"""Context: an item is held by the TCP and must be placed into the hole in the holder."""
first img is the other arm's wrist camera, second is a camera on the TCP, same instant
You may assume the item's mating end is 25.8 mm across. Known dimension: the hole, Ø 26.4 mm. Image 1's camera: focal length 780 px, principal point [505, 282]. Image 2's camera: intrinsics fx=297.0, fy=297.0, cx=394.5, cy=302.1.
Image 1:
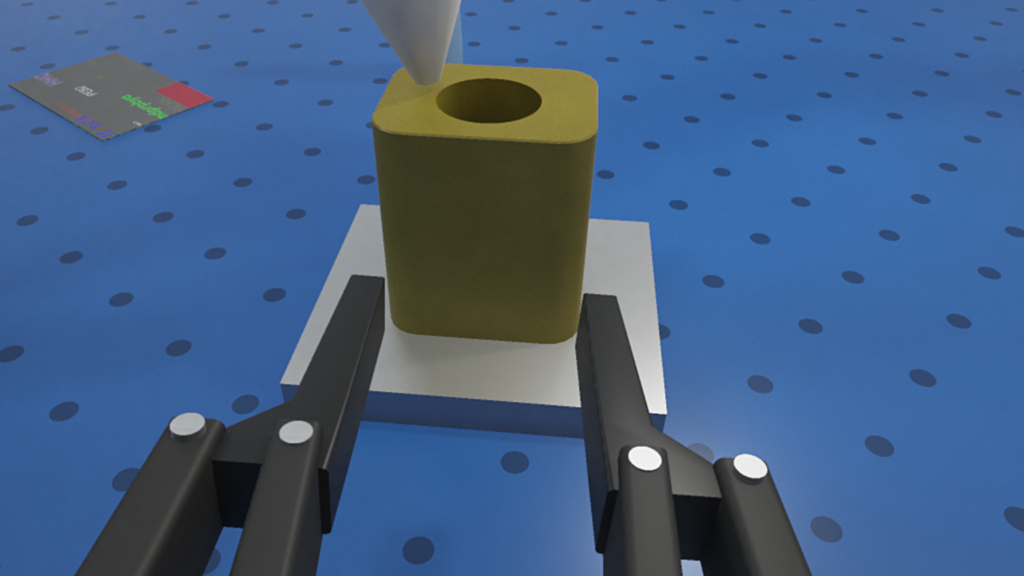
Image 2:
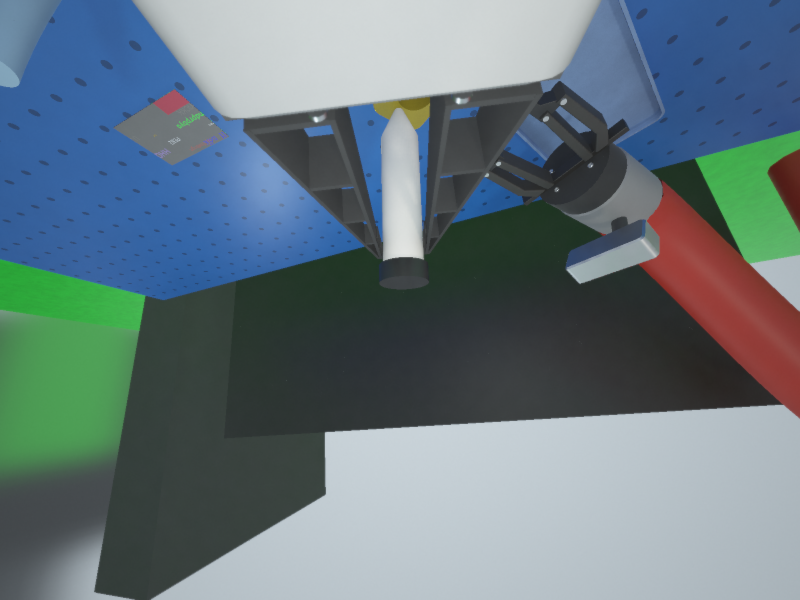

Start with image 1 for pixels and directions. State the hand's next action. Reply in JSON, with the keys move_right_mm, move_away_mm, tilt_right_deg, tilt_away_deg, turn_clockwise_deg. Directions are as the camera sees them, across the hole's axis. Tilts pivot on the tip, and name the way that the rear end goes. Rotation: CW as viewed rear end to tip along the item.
{"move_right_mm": 15.1, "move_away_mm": -6.1, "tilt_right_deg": 7, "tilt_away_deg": -1, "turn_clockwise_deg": 0}

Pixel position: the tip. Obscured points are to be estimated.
[427, 80]

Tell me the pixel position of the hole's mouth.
[488, 99]

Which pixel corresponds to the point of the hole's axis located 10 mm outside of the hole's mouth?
[489, 60]

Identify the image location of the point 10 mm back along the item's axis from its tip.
[421, 41]

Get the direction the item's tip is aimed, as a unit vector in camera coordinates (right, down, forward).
[0.10, 0.79, 0.60]

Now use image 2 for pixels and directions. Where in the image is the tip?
[398, 111]

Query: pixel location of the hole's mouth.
[415, 92]

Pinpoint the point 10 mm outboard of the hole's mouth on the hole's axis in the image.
[417, 103]

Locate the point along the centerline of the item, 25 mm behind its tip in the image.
[399, 142]

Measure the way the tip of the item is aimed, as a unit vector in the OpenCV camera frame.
[-0.02, -0.98, 0.21]

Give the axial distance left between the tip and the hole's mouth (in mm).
2.6

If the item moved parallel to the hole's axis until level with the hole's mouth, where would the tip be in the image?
[398, 108]

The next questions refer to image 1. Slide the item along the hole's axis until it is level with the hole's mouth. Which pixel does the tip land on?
[428, 90]
